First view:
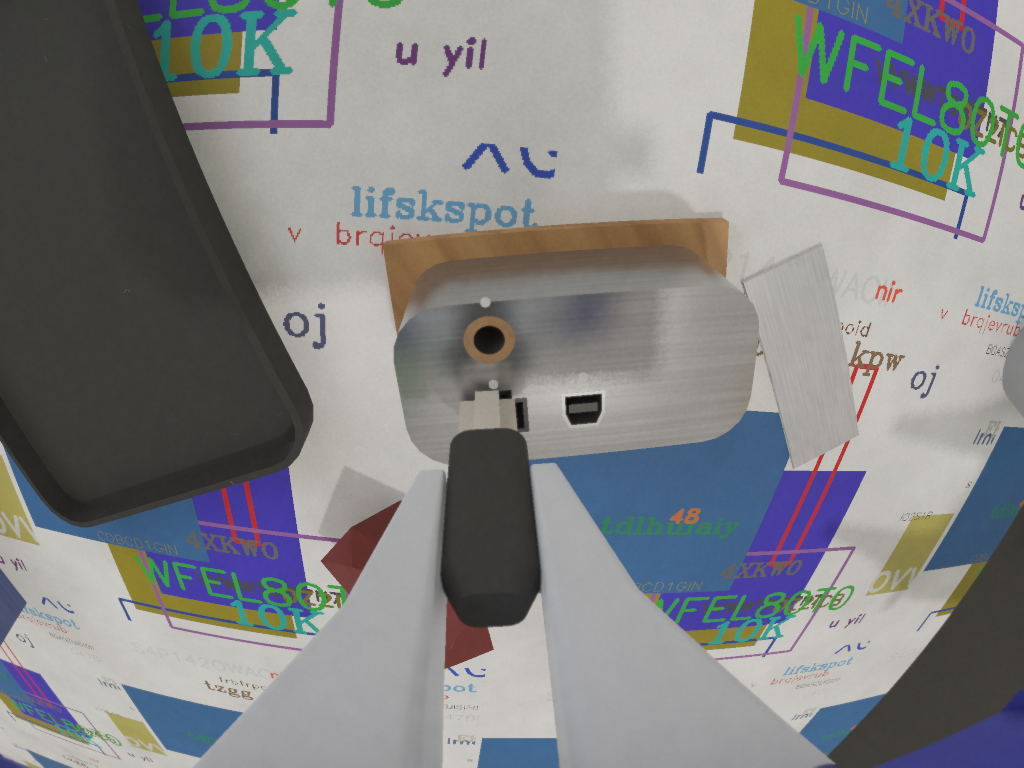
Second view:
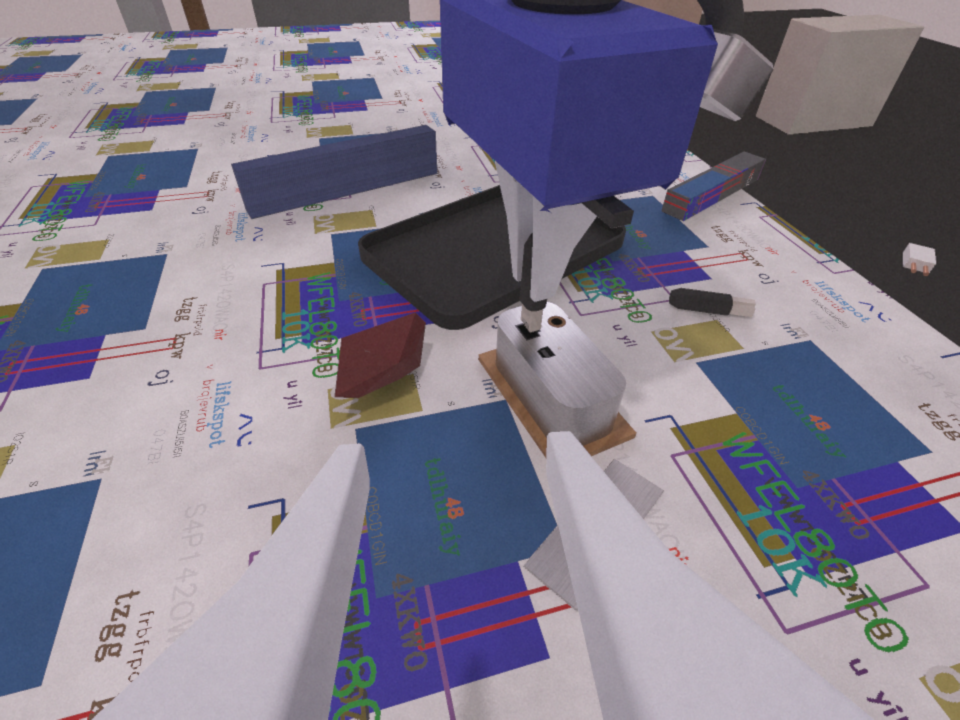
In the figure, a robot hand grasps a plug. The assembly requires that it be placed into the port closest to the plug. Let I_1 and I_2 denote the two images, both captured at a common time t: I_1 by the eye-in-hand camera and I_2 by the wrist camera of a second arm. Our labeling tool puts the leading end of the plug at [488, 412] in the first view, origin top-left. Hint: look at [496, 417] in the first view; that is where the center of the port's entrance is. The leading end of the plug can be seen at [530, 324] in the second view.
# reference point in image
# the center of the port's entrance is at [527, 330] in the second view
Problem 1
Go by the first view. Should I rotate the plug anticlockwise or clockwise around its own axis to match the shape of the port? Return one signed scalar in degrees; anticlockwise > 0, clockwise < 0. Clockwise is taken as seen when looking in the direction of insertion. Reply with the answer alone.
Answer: 2.1

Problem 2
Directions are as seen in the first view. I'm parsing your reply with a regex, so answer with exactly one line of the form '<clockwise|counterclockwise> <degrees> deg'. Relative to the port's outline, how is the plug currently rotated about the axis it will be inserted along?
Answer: clockwise 2.1 deg

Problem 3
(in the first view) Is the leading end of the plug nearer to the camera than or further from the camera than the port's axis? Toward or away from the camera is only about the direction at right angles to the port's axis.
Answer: nearer
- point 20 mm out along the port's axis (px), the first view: [499, 471]
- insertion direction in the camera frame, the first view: [-0.05, -0.47, 0.88]
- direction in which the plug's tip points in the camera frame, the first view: [-0.05, -0.47, 0.88]
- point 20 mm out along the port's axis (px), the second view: [530, 301]
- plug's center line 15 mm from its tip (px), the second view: [532, 303]
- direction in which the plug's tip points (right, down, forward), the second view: [-0.01, 0.72, 0.69]
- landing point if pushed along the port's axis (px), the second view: [530, 327]
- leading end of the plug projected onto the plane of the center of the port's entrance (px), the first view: [488, 407]

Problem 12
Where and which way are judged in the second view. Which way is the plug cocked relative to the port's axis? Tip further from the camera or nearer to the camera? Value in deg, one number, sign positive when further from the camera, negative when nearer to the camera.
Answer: -0.2

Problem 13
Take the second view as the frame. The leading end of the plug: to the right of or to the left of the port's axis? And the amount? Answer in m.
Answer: right, 0.001 m

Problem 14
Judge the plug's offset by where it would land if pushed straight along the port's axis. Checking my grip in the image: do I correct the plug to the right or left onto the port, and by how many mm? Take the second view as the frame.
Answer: Left, 1 mm
